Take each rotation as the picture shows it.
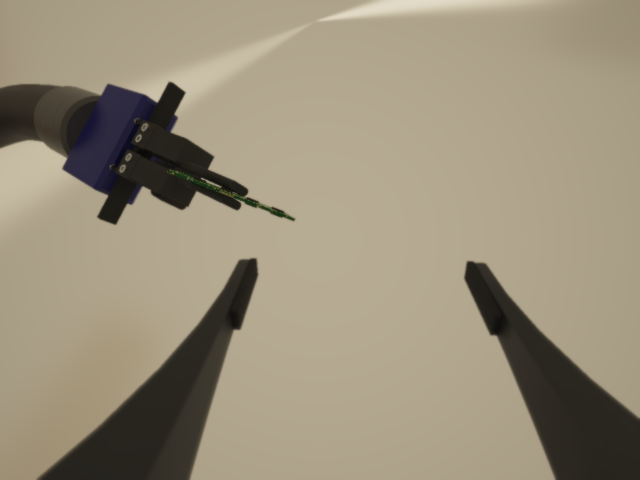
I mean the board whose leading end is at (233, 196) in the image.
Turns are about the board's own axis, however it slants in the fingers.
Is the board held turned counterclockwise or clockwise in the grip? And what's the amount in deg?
counterclockwise, 6°

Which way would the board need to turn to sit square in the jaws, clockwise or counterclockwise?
clockwise
